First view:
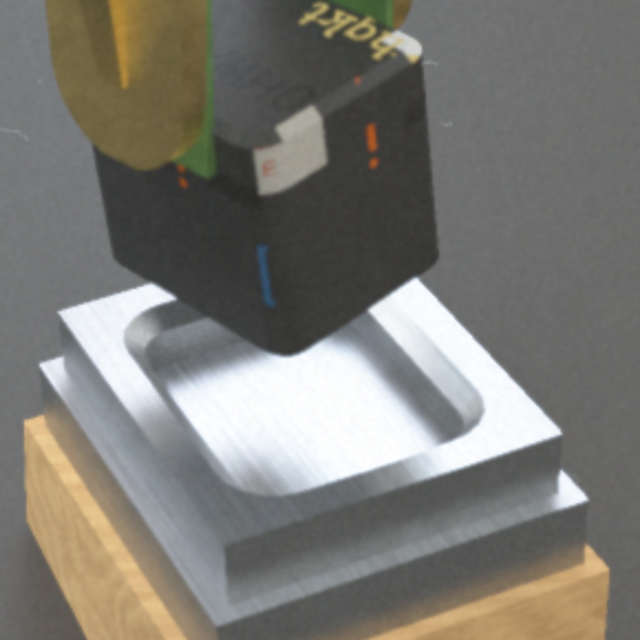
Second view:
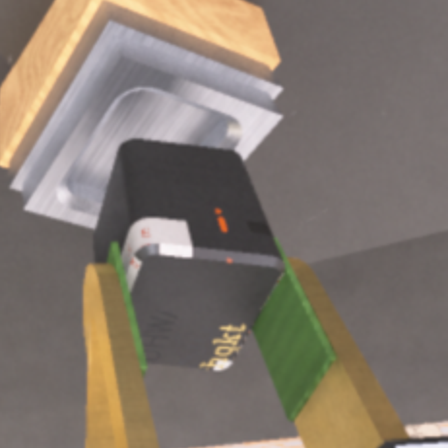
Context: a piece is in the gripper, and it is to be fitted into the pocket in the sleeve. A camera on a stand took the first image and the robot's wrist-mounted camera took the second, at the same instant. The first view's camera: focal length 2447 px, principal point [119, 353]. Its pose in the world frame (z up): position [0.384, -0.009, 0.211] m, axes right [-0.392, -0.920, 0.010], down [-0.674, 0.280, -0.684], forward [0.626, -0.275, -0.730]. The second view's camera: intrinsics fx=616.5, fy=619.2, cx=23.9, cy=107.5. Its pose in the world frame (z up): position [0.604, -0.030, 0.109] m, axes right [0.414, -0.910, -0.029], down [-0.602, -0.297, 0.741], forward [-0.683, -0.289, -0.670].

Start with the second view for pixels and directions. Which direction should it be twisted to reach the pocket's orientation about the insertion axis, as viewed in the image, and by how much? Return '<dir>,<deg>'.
clockwise,17

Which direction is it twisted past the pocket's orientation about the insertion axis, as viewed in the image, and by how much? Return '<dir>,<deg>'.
counterclockwise,17

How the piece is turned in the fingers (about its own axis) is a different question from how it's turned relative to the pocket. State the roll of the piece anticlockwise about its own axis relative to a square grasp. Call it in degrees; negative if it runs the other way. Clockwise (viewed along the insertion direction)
-5

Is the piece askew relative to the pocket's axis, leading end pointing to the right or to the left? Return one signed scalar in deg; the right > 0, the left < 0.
3

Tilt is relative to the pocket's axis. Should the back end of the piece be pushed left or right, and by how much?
Right, 3°

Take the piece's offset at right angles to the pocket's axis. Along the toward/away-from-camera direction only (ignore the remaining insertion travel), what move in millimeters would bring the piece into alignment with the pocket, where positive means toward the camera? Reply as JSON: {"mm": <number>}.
{"mm": -2.6}

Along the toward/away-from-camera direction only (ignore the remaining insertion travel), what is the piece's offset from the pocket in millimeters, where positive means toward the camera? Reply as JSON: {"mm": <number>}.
{"mm": 2.6}

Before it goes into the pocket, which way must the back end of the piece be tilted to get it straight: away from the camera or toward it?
The back end must be tilted 4° away from the camera.

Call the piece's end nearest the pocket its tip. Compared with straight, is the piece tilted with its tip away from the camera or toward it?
It's tilted with its tip away from the camera.

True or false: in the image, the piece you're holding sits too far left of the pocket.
False

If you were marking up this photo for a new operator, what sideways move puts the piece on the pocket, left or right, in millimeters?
Left, 0.9 mm

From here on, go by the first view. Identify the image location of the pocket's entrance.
[299, 369]

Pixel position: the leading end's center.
[274, 261]

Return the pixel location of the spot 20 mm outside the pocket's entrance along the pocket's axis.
[294, 197]

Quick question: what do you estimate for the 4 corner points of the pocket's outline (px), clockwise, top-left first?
[130, 325], [339, 262], [479, 417], [253, 491]

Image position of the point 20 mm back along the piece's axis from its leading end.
[249, 84]

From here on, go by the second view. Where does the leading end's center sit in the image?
[162, 198]

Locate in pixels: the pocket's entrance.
[146, 165]

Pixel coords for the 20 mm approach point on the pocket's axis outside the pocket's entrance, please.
[171, 246]

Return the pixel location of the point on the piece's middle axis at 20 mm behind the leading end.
[183, 291]

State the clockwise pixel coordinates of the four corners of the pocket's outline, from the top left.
[132, 90], [240, 129], [158, 226], [60, 198]

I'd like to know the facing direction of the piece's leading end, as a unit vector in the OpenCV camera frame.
[0.03, -0.58, 0.81]

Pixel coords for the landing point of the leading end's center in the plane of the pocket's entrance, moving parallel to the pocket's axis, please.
[148, 154]

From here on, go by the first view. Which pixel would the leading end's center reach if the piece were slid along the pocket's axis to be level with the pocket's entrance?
[277, 359]

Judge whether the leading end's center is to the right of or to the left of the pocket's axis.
Left

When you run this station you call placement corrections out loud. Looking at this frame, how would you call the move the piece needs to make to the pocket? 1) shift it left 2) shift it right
2
